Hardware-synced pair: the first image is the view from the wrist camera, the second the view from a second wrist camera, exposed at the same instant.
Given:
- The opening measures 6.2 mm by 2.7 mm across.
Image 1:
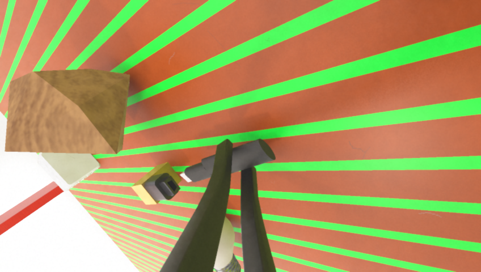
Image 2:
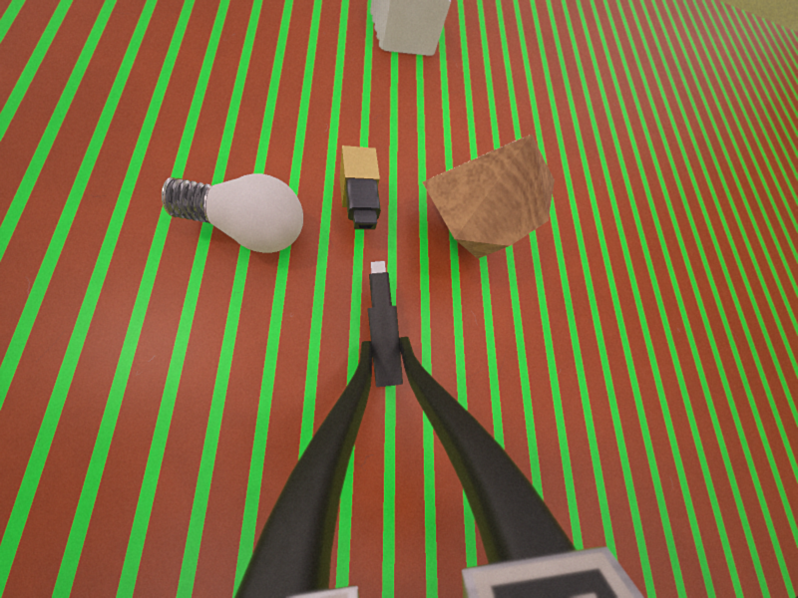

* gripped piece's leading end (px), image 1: (185, 176)
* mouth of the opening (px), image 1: (172, 185)
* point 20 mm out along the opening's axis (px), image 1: (193, 182)
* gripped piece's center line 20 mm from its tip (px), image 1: (214, 167)
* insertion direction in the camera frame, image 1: [-0.66, 0.21, 0.72]
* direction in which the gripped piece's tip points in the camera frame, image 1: [-0.73, 0.30, 0.62]
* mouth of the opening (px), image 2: (365, 226)
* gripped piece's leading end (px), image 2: (377, 262)
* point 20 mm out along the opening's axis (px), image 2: (370, 272)
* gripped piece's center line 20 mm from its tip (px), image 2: (382, 312)
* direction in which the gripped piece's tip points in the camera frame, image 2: [-0.10, -0.99, 0.13]
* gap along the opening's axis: 15.5 mm
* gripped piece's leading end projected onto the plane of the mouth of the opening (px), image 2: (373, 227)
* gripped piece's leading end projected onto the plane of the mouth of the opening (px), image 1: (169, 179)

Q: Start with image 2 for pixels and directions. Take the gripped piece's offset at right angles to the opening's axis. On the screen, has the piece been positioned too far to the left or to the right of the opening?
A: It has been positioned too far to the right.

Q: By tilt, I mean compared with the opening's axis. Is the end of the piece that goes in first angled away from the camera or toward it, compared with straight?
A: toward

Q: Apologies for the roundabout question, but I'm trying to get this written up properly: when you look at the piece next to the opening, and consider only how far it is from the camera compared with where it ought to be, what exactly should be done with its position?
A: Move it closer to the camera

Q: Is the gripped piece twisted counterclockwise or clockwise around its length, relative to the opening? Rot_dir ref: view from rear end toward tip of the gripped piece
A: counterclockwise

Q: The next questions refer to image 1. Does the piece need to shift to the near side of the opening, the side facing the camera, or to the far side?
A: far

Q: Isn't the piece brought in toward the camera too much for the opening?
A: Yes
